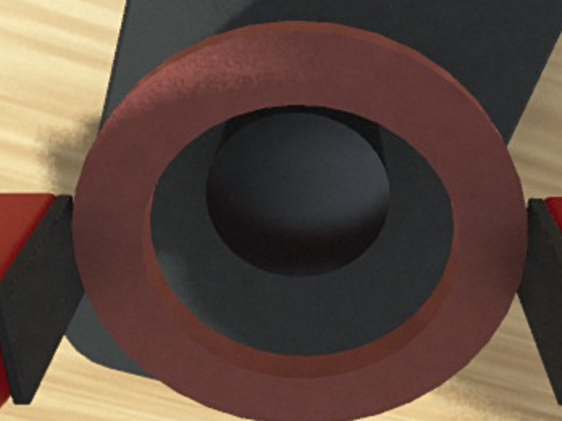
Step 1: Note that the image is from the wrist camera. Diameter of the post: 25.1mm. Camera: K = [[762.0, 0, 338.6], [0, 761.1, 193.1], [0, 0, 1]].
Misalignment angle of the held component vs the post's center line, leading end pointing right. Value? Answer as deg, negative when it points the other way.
0
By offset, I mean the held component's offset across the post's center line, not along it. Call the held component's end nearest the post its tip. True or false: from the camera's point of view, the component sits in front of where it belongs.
True
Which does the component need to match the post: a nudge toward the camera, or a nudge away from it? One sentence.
It needs a nudge away from the camera.
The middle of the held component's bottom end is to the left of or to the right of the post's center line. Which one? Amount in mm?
0.9 mm right
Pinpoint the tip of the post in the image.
(298,199)
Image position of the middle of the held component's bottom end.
(302,235)
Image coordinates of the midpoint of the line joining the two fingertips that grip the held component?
(302,242)
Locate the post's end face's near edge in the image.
(304,113)
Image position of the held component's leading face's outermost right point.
(515,250)
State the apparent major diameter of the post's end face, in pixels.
184
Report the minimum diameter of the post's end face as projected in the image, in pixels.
163
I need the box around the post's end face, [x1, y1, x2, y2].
[206, 113, 389, 276]
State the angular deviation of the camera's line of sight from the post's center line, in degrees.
27
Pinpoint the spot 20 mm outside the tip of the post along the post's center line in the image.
(291,279)
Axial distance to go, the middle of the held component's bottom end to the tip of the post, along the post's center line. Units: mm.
15.0 mm
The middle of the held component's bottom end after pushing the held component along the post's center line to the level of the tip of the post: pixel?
(306,180)
